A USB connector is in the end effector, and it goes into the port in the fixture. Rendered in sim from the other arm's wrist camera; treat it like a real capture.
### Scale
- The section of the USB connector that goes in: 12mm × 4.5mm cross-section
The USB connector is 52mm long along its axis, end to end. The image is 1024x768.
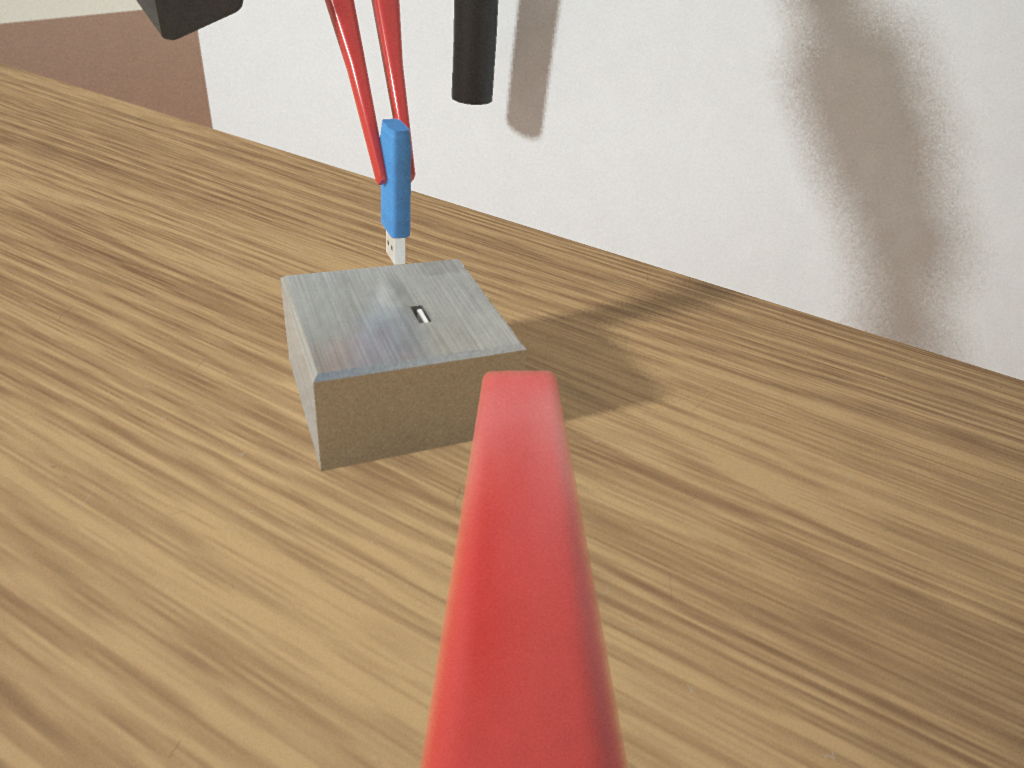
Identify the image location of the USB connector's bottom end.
[395, 257]
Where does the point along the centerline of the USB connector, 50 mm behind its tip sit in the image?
[395, 130]
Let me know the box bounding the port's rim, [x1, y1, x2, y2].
[409, 305, 432, 323]
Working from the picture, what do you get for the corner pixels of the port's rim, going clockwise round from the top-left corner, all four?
[409, 306], [422, 305], [432, 321], [419, 323]
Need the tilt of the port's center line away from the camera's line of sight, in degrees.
59 deg
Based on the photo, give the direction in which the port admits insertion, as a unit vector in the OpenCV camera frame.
[-0.10, 0.80, 0.59]
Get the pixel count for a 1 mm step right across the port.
2.7
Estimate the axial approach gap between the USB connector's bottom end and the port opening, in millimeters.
6.8 mm
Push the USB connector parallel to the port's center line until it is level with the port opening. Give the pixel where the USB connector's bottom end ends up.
[395, 273]
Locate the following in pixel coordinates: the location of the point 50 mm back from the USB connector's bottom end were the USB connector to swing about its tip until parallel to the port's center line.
[395, 130]
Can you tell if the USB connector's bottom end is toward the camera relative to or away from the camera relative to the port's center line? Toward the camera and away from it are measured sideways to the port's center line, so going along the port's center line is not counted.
away
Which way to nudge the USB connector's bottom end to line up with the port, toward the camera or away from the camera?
toward
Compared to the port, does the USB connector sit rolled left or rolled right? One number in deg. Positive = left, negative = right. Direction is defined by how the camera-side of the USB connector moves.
-1
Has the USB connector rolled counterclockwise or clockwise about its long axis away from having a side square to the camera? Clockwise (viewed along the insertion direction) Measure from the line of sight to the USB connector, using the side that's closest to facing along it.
counterclockwise
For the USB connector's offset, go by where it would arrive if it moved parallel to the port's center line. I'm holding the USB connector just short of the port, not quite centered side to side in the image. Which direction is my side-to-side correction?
Rightward.
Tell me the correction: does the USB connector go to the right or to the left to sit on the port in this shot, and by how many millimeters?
To the right, 9.9 millimeters
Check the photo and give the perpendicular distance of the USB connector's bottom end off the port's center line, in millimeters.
33.2 mm
